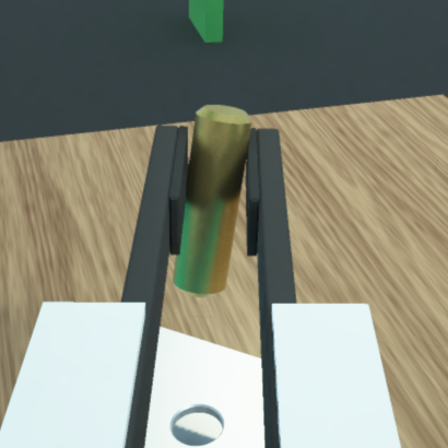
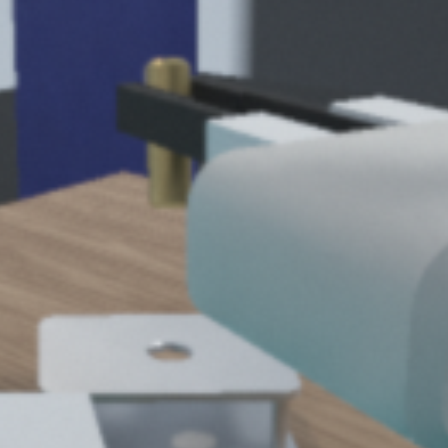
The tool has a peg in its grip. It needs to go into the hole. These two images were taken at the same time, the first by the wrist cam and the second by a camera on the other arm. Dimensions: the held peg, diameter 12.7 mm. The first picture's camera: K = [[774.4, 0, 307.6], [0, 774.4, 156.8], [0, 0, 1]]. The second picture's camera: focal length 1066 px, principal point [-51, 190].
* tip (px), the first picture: [198, 288]
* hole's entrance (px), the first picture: [197, 424]
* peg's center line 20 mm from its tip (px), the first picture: [210, 208]
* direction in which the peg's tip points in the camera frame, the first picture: [-0.17, 0.96, 0.23]
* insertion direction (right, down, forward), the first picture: [-0.07, 0.87, 0.48]
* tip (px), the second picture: [170, 208]
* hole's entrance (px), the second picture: [170, 351]
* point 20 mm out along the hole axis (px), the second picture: [170, 289]
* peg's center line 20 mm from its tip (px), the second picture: [169, 140]
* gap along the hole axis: 45.3 mm
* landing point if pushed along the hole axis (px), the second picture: [170, 351]
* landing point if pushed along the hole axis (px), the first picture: [197, 424]
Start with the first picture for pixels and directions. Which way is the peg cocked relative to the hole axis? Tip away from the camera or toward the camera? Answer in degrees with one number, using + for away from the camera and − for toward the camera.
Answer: -14
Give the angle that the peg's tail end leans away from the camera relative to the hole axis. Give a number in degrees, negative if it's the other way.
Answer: 14
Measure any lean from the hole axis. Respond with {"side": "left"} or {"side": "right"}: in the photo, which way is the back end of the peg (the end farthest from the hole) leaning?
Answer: {"side": "right"}
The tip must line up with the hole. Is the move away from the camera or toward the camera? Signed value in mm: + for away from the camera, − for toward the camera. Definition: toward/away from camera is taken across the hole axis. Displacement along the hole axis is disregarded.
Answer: 0.0
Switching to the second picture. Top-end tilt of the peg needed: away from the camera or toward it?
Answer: The top end needs tilting 16° toward the camera.
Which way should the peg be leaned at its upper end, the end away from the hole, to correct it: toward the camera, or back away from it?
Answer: Toward the camera
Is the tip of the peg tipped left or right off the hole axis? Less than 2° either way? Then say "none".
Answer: none
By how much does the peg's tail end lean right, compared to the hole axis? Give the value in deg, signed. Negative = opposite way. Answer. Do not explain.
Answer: -1
